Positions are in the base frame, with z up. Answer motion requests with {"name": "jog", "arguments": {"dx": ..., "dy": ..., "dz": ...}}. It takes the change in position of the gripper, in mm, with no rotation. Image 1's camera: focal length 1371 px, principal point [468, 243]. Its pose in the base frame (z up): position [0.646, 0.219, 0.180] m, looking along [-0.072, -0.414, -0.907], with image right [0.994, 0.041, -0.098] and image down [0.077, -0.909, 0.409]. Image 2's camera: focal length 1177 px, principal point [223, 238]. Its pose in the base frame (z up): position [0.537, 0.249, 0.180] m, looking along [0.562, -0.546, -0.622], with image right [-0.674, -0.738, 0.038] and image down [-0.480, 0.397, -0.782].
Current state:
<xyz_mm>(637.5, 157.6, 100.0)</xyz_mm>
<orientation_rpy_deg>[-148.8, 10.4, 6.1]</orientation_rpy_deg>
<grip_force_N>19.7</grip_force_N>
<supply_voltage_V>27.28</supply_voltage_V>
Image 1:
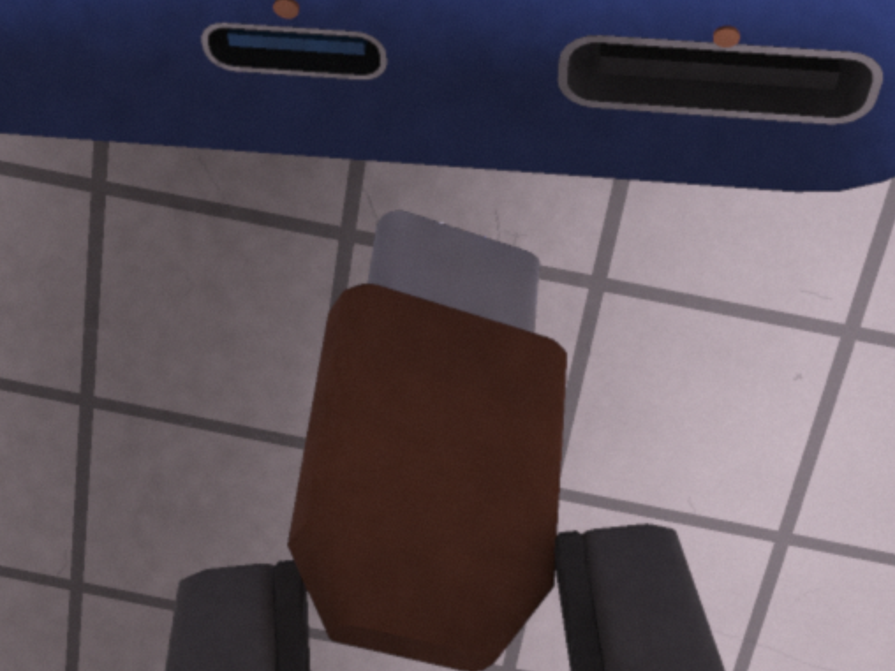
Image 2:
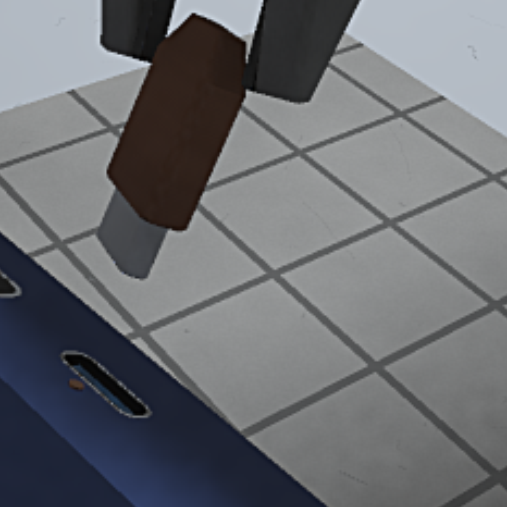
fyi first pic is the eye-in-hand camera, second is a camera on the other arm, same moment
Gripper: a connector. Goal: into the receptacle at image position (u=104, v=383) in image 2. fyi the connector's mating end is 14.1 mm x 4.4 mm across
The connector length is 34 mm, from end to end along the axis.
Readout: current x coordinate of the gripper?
637.5
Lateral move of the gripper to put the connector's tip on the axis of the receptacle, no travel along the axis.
{"name": "jog", "arguments": {"dx": -14.6, "dy": 9.0, "dz": 5.1}}
